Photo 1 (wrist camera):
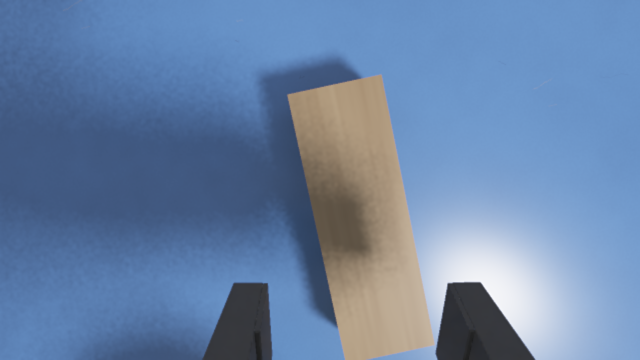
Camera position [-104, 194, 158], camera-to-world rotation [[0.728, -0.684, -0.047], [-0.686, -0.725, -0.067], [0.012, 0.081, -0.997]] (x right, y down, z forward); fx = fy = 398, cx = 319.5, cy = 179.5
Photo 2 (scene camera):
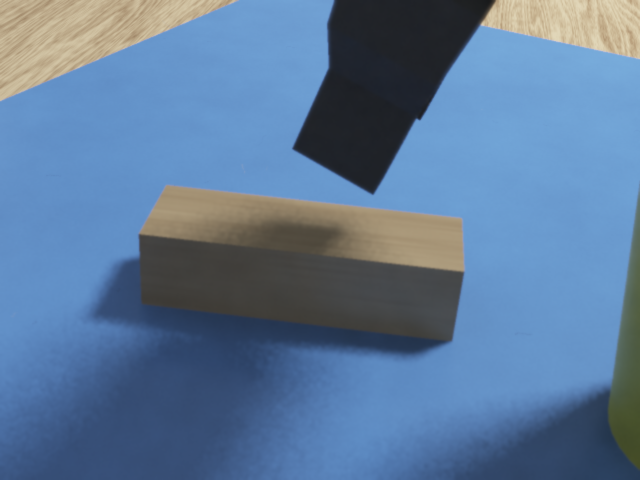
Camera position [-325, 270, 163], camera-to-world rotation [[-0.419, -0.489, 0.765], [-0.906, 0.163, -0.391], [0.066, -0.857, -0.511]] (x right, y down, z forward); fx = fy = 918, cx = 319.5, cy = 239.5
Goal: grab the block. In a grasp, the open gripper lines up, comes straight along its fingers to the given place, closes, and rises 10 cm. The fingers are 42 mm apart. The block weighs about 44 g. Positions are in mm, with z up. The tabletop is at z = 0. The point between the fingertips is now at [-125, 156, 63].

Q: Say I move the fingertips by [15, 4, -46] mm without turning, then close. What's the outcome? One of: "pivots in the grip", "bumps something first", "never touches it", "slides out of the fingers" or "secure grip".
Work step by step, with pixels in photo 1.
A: Open fingertips: [307, 229] and [424, 229]
Their height above the table: 17 mm
Way in: clear.
The fingers overlap it by 13 mm from their tips.
Width at the pads: 37 mm
Once gripped, the pads press on it head-on.
Weight: about 44 g
Center of mass: [359, 217]
The pads can hold that.
Answer: secure grip

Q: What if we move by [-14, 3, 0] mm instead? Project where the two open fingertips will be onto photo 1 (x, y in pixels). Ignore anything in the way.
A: [219, 349] and [389, 348]
